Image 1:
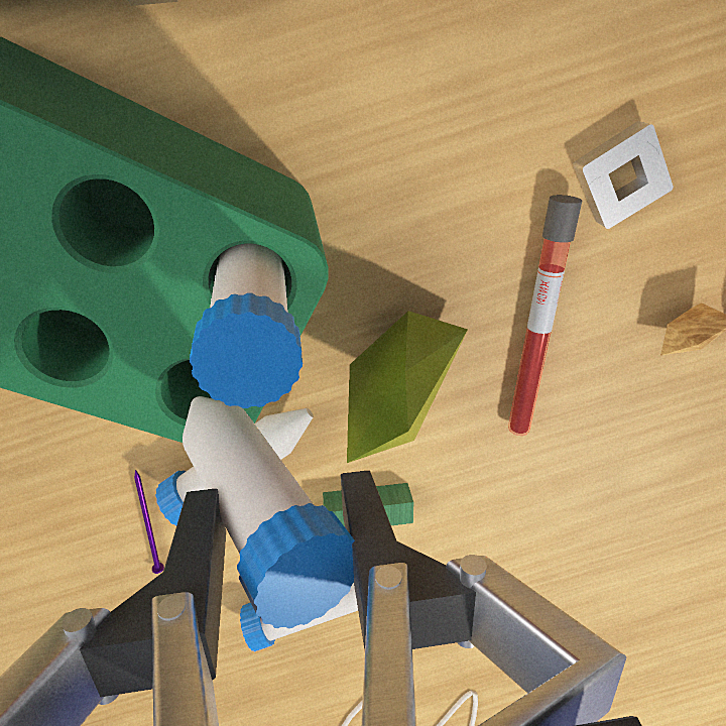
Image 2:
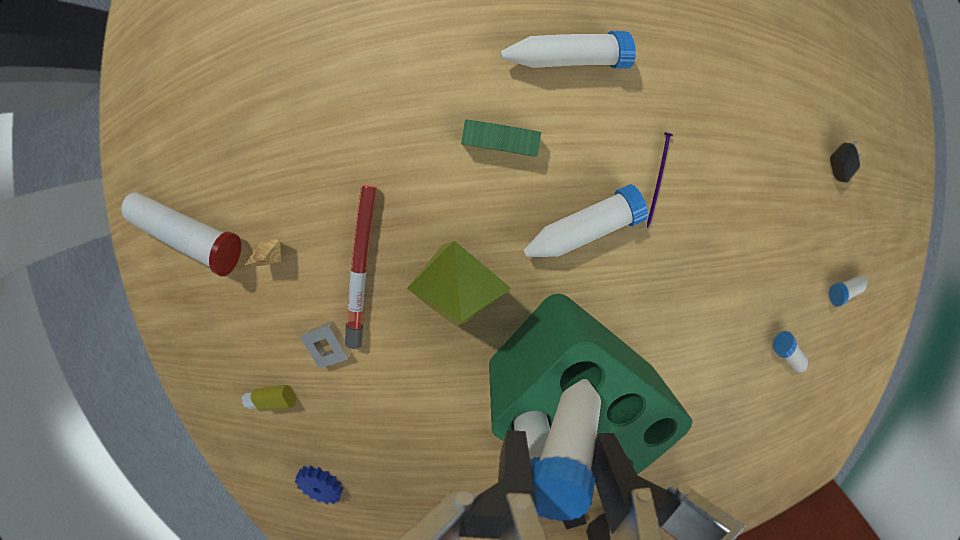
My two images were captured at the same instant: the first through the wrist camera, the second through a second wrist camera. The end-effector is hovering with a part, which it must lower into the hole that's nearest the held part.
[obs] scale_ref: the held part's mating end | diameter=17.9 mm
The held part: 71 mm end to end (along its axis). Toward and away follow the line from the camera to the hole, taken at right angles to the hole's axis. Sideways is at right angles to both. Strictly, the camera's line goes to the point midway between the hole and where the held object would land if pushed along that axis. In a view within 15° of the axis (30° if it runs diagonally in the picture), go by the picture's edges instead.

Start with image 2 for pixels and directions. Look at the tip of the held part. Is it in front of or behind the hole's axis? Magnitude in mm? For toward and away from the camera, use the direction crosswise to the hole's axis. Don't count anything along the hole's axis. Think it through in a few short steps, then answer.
Image 2: leading end at [584, 382], hole at [582, 381]
Image 1: leading end at [198, 403], hole at [199, 394]
Let g be the gap along the axis, d the offset away from image 2's camera, and s the offset to the right in image 2
s ≈ 0.8 mm
In image 2 it looks 1.2 mm out along the axis: 0.64 g + 0.77 d = 1.2
In image 1 it looks 2.6 mm out along the axis: 0.55 g - 0.51 d + 0.66 s = 2.6
Solving: g = 2.9 mm, d = -0.9 mm
Answer: 0.9 mm in front
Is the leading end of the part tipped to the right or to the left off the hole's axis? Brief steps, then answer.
Leading end at [584, 382]
50 mm back along its center line: [567, 455]
If it were straight, that would be at [617, 461]
The difference has a component of 44.0 px to the left
At about 2.84 px/mm, that's 44.0 / 2.84 = 15.5 mm
Its back end leans asin(15.5 / 50) = 18° that way, so its leading end points to the right
Answer: Right
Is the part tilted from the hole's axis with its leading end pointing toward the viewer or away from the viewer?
Away
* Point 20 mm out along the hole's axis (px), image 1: [192, 437]
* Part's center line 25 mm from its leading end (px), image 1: [228, 451]
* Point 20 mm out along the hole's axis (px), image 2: [593, 407]
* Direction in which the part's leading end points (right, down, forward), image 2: [0.37, -0.24, 0.90]
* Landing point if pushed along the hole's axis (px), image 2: [583, 379]
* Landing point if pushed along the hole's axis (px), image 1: [199, 397]
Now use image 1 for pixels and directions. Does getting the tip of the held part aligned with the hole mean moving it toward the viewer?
Yes
